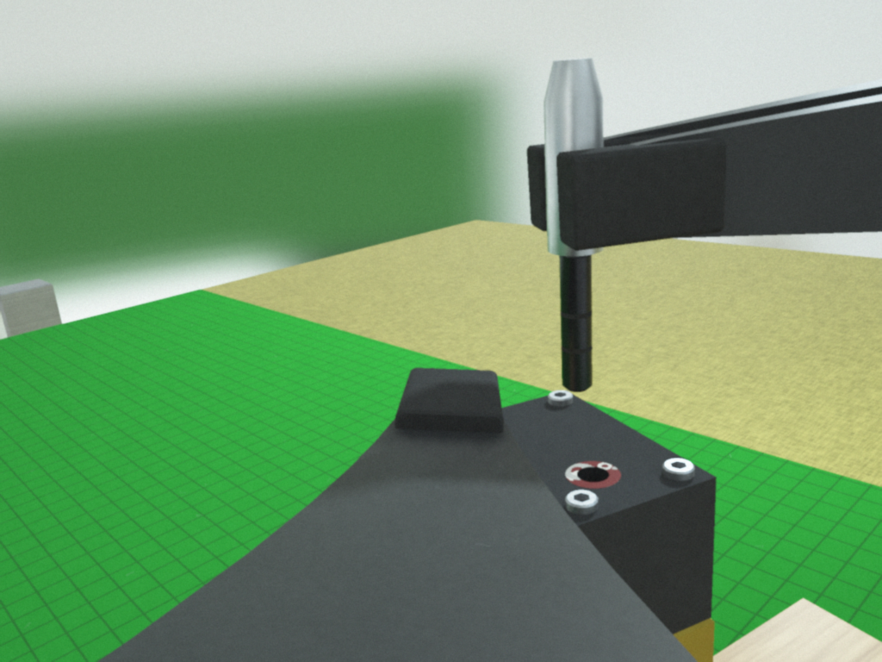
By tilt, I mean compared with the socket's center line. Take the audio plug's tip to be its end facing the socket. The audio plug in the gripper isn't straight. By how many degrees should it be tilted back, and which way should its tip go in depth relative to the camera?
2°, tip toward the camera
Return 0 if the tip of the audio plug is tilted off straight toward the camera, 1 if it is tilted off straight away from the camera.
1
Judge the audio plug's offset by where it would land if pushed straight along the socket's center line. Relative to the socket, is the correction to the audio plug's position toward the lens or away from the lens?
Away from the lens
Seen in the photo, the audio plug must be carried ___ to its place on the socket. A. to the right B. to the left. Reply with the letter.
A
